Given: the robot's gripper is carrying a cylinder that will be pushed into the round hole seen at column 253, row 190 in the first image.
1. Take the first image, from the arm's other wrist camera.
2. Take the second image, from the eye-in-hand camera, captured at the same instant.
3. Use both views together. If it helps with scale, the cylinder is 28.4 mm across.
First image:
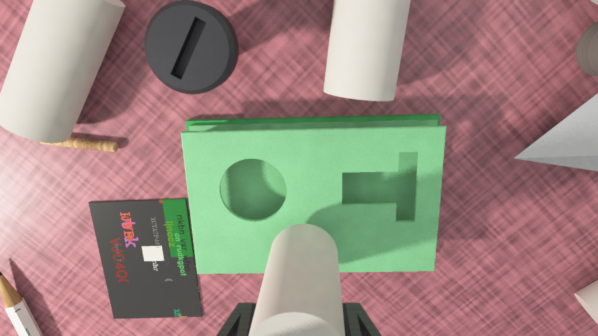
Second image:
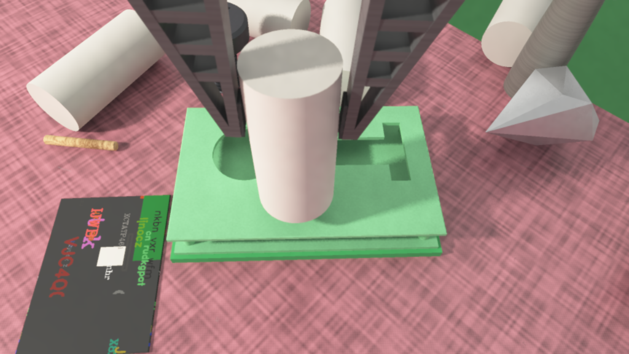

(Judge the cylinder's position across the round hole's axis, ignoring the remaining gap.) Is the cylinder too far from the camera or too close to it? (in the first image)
Too far from the camera, by 21.2 mm.

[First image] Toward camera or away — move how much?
21.2 mm toward the camera.

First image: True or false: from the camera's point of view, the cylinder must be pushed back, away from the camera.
False

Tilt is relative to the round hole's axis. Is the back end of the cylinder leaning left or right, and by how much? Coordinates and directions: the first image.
Left, 2°

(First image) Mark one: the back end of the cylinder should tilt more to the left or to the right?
right

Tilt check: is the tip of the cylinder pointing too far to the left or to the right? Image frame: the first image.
right

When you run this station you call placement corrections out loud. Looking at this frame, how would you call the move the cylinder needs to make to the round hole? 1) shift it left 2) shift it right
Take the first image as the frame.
1

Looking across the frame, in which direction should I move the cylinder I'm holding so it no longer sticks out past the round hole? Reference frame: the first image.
To the left.

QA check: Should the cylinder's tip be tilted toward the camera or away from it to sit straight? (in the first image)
The tip should be tilted 3° toward the camera.
